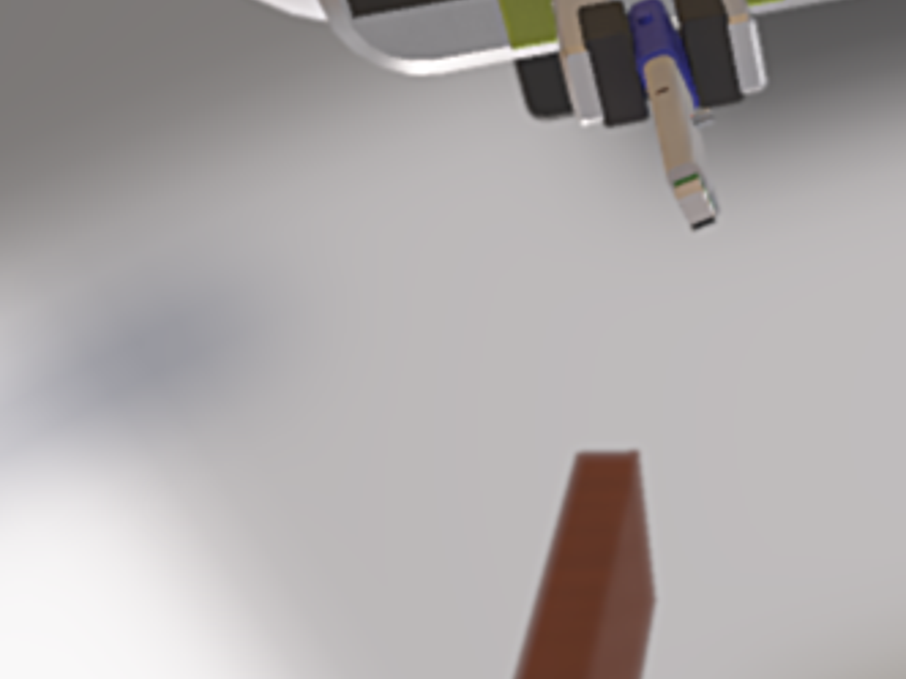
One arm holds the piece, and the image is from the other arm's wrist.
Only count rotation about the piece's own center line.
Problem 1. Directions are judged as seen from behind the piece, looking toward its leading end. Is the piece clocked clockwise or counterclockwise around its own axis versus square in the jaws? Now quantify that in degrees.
Clockwise, 12°

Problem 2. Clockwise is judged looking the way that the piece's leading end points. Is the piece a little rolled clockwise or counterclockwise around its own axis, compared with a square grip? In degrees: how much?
Clockwise, 12°
